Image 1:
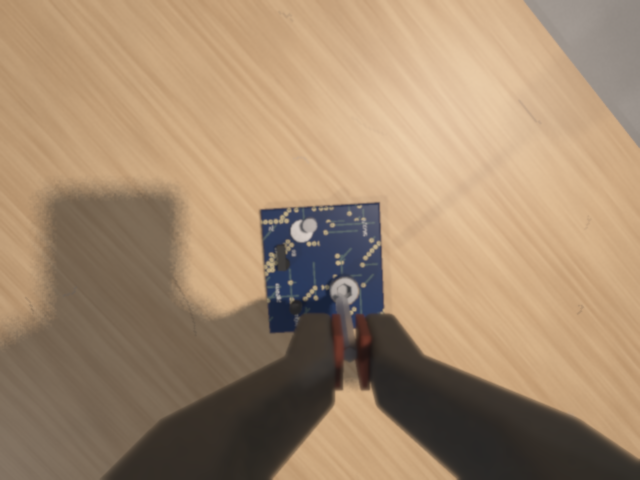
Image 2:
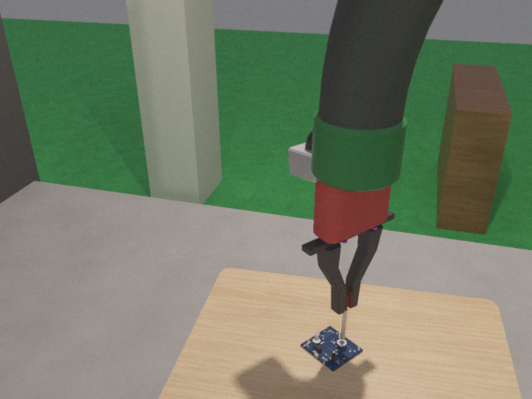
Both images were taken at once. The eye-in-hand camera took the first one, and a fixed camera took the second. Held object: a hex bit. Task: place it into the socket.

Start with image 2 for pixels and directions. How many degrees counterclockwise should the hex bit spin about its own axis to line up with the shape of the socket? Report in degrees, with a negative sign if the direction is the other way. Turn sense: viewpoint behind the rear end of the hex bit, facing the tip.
3

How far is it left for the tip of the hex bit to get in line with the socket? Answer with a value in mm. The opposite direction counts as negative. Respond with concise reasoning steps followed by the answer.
Tip at (342,338), socket at (341,342)
Gap along the axis ≈ 6.4 mm
Pushed straight in, it lands at (342,343)
Its miss has a component of 0.5 px right
Scale that way ≈ 1.09 px/mm
Offset = 0.5 / 1.09 = 0.5 mm
Answer: 0.5

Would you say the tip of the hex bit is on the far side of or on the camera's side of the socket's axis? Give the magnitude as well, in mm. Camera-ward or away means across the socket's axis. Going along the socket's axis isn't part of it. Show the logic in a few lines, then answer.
Image 2: tip at (342,338), socket at (341,342)
Image 1: tip at (341,301), socket at (344,291)
Let g be the gap along the axis, d the offset away from image 2's camera, and s the offset to the right in image 2
s ≈ 0.5 mm
In image 2 it looks 3.2 mm out along the axis: 0.73 g + 0.69 d = 3.2
In image 1 it looks -1.5 mm across the axis (right is positive): 0.85 d + 0.53 s = -1.5
Solving: g = 6.3 mm, d = -2.1 mm
Answer: 2.1 mm to the camera's side
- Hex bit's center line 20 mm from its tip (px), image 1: (344,320)
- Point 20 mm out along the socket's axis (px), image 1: (347,307)
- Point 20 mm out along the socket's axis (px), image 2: (343,325)
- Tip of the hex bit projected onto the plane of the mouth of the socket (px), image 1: (341,296)
